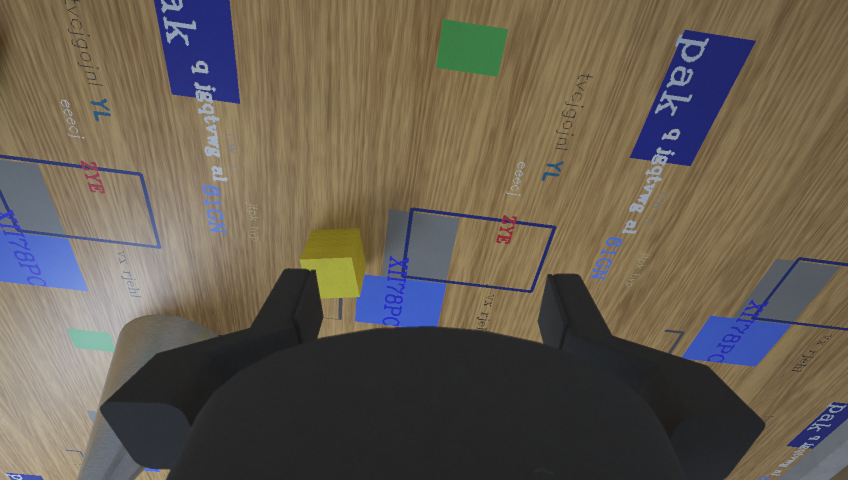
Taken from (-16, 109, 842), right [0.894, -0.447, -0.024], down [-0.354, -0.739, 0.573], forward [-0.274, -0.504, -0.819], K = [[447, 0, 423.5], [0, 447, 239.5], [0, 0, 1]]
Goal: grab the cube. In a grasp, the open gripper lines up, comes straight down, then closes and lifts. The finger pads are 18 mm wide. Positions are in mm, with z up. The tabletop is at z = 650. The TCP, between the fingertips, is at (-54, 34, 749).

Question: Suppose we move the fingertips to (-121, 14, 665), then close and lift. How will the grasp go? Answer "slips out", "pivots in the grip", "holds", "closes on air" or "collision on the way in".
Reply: holds

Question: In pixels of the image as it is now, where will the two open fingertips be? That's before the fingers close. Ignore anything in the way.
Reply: (268, 249) and (392, 252)

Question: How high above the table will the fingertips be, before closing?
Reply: 15 mm

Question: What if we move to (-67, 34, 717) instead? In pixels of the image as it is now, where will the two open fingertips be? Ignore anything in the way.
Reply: (308, 243) and (488, 246)
